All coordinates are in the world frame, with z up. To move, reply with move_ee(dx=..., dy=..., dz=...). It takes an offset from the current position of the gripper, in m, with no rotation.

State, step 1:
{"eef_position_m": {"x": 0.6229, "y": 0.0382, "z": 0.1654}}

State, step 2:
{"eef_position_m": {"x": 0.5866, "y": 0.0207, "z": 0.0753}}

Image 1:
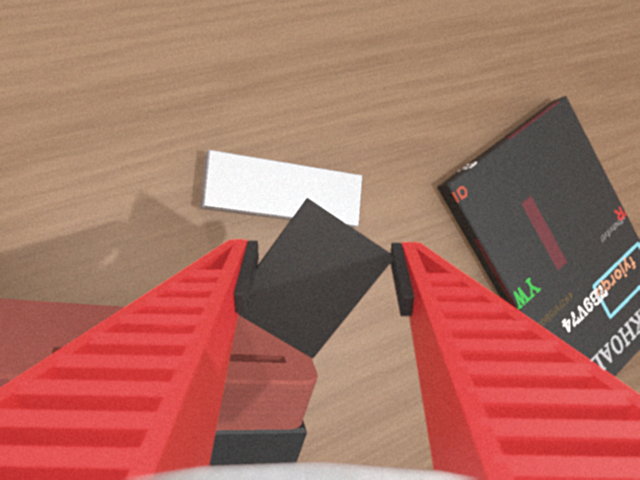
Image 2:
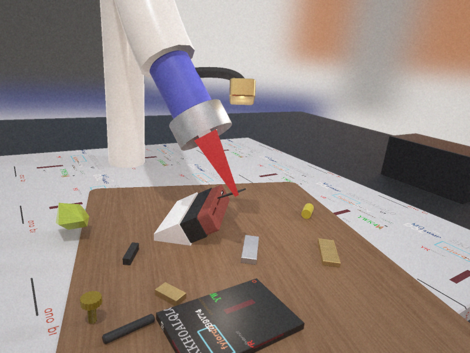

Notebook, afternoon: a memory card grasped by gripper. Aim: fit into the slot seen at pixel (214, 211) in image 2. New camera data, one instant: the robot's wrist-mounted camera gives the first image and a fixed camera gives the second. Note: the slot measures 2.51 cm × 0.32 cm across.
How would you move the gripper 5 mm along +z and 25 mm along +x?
move_ee(dx=0.0250, dy=0.0000, dz=0.0050)

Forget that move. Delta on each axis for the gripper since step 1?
{"x": -0.0363, "y": -0.0175, "z": -0.0901}
